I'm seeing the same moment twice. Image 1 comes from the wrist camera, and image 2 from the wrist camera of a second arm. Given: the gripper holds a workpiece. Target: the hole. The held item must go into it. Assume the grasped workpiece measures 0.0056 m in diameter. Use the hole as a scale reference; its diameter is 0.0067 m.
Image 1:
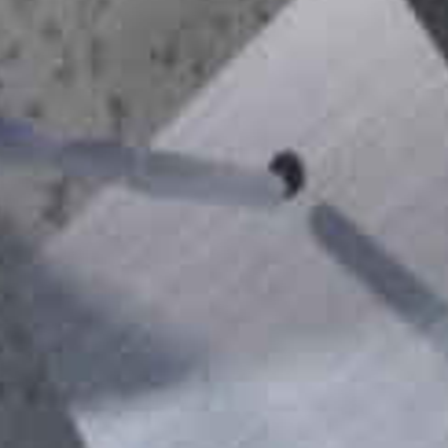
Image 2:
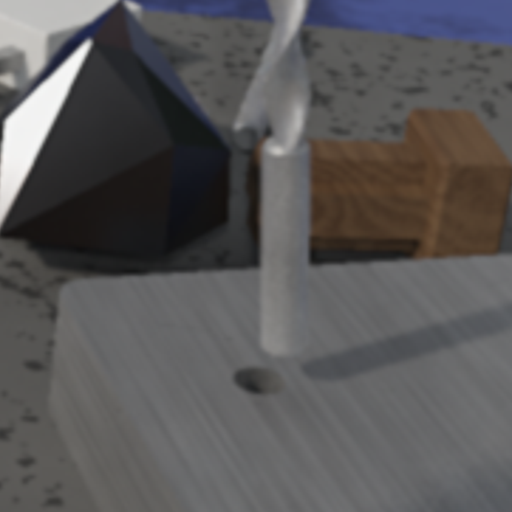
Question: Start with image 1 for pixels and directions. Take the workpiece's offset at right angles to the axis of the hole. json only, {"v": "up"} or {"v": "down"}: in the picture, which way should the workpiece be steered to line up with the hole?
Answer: {"v": "up"}
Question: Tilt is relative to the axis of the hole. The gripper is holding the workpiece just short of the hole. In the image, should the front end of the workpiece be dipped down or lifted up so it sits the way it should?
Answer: up
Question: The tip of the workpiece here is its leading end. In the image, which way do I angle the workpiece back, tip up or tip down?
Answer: Tip up
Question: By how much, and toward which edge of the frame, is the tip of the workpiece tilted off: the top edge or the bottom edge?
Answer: 7° toward the bottom edge
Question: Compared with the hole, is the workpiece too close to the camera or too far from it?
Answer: Too close
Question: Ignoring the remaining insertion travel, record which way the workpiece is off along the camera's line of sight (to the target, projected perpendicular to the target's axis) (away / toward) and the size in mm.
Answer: Toward, 1.1 mm
